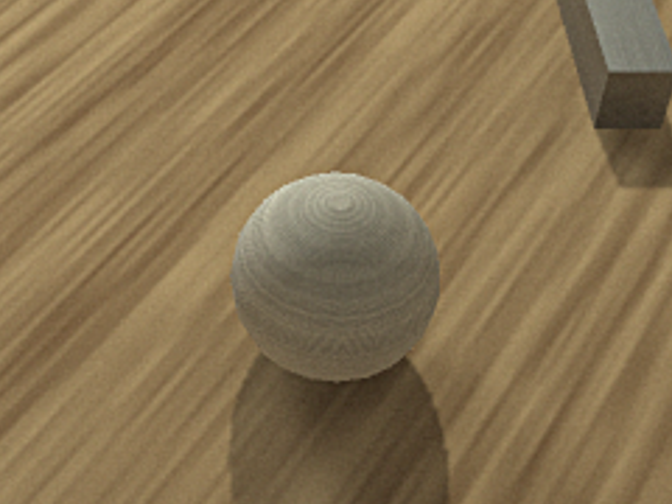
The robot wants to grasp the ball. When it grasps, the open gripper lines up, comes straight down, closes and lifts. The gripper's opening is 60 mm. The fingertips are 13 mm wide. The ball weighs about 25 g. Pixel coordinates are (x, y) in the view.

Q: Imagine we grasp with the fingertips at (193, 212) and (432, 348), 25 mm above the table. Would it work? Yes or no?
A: Yes
